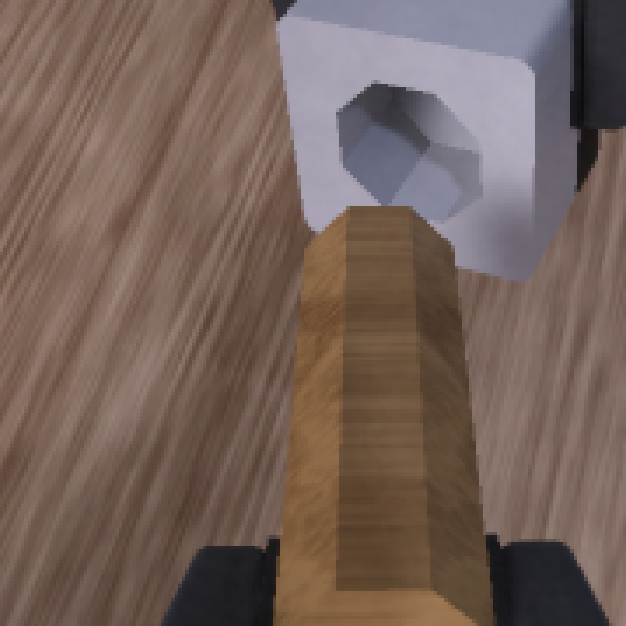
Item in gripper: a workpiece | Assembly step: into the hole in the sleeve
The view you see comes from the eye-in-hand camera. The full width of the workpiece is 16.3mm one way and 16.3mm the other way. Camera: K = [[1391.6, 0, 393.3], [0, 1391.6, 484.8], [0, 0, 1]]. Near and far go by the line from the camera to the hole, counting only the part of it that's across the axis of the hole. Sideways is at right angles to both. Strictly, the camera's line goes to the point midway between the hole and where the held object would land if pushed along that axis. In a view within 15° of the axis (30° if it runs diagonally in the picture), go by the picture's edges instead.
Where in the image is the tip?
(379, 274)
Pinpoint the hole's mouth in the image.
(409, 155)
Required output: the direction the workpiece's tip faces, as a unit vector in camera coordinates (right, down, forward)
[-0.01, -0.58, 0.81]
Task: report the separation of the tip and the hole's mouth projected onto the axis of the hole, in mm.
20.3
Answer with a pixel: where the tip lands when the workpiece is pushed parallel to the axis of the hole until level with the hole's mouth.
(449, 168)
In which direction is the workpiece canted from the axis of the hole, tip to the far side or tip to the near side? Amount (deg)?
26 degrees to the far side
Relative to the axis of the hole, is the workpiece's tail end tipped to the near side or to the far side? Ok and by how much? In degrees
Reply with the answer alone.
26 degrees to the near side
